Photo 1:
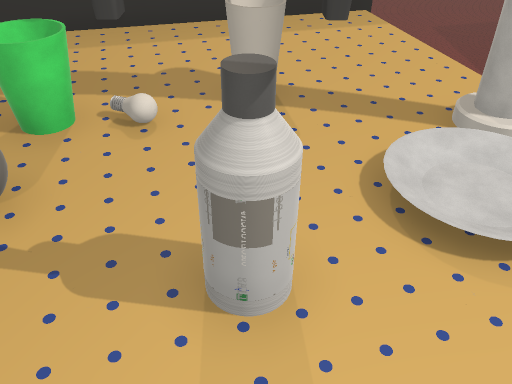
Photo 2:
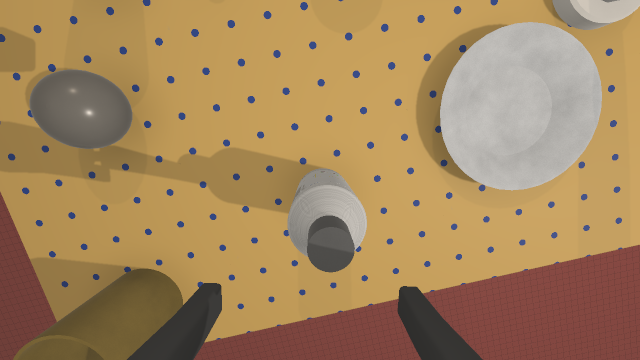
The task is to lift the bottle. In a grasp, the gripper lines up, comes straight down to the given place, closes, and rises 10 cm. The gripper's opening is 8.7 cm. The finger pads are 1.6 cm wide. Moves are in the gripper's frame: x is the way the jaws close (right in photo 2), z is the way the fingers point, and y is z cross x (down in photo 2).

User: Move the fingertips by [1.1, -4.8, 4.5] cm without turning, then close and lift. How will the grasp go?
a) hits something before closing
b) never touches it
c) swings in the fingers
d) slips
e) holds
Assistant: b
